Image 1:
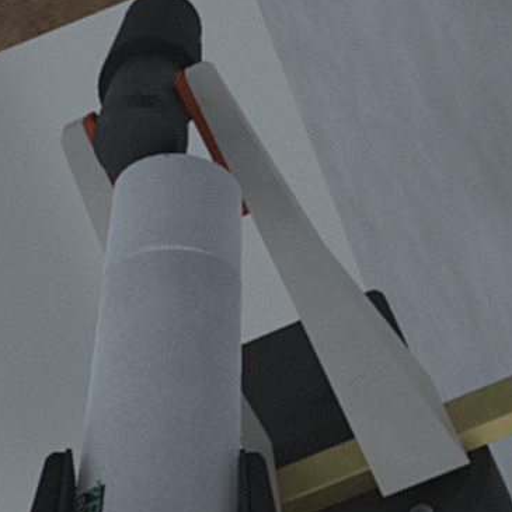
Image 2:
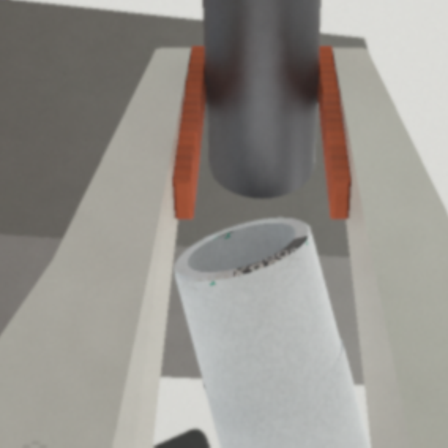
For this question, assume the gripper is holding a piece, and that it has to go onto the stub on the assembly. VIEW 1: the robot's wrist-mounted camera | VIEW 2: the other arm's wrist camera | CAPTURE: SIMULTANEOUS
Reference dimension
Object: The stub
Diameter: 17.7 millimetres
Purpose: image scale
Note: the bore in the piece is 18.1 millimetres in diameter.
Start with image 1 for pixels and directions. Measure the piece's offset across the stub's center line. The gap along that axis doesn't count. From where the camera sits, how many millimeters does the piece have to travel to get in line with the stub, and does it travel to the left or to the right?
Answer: 8.0 mm, to the left
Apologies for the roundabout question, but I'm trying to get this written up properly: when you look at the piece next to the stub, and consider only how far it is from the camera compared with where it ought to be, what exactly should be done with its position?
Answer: Move it closer to the camera
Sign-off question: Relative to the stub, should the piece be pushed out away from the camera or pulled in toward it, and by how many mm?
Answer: In toward the camera, 6.5 mm
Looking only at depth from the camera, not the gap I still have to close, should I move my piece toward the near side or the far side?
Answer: Toward the near side.
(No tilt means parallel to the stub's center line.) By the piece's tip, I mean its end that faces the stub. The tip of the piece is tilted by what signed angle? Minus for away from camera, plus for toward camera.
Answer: +31°
